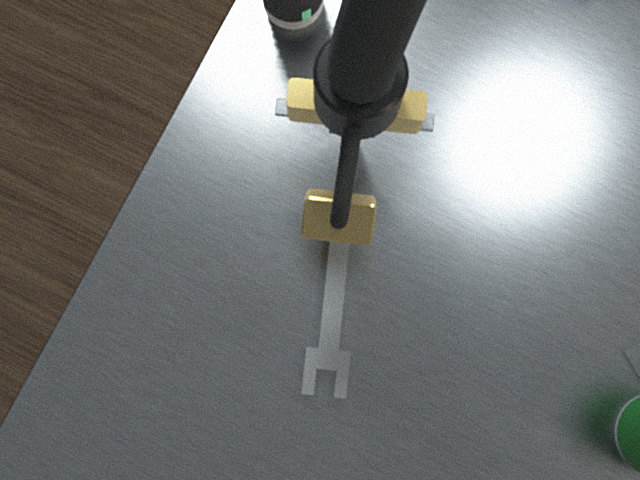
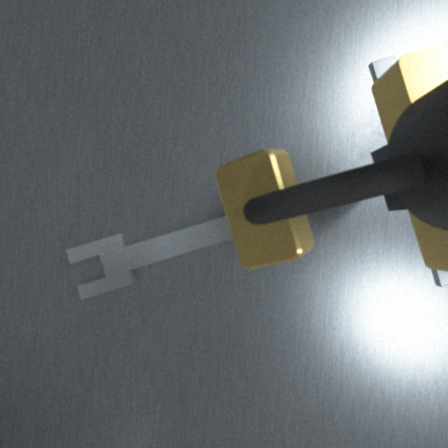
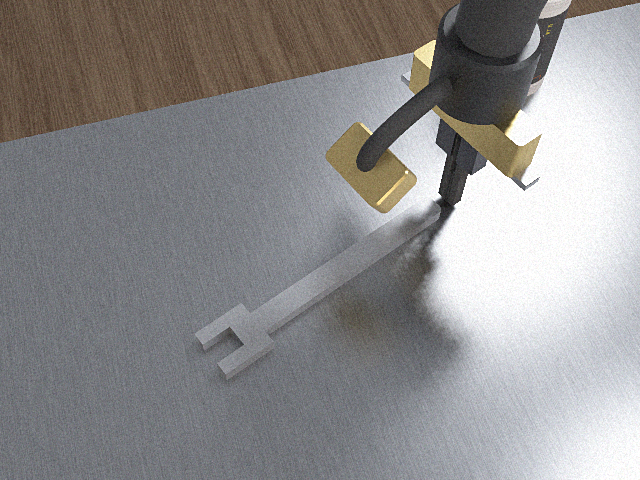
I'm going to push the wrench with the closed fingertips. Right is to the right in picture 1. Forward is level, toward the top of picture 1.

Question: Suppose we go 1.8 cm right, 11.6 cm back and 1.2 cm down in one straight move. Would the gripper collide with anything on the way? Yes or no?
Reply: Yes
